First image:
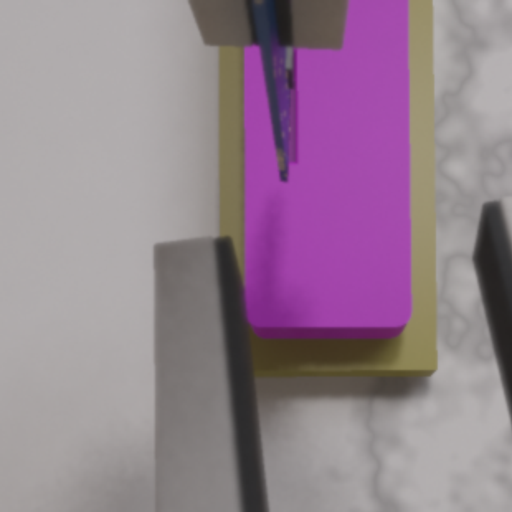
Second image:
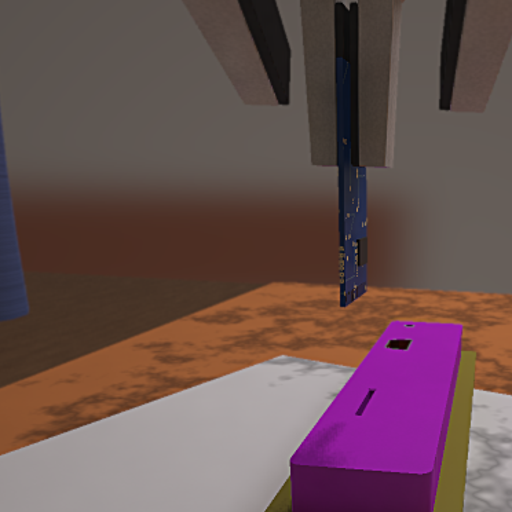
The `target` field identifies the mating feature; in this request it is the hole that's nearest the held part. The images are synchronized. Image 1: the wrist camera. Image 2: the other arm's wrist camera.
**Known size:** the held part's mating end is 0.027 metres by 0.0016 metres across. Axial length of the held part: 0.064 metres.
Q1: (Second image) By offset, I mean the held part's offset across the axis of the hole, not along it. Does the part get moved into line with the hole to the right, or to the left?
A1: right

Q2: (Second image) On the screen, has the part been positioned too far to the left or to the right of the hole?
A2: It has been positioned too far to the left.

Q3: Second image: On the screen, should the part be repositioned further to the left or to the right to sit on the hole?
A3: It should be repositioned further to the right.

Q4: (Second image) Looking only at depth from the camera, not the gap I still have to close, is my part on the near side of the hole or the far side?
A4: It's on the near side.

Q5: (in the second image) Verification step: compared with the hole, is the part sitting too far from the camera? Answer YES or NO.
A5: NO

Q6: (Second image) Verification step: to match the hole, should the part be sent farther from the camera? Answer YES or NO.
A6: YES
